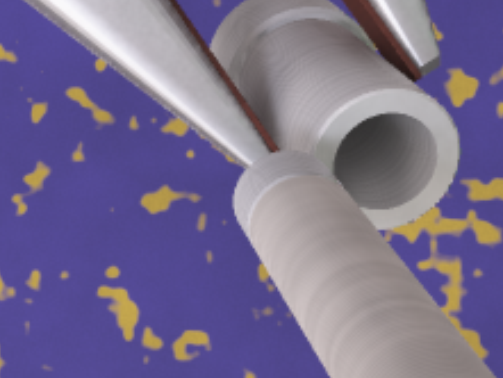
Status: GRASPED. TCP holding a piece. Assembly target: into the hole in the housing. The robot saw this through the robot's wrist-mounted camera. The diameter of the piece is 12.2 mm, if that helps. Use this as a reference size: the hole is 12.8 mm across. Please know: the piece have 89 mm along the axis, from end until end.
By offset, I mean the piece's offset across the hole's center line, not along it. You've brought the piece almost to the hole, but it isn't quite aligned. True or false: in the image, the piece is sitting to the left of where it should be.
True
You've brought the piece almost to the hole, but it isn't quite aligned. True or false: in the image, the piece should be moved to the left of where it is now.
False
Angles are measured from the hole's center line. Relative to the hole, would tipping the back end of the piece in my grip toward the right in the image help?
Yes
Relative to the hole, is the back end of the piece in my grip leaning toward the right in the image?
No
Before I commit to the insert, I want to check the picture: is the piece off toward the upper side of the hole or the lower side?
It's off toward the lower side in the picture.
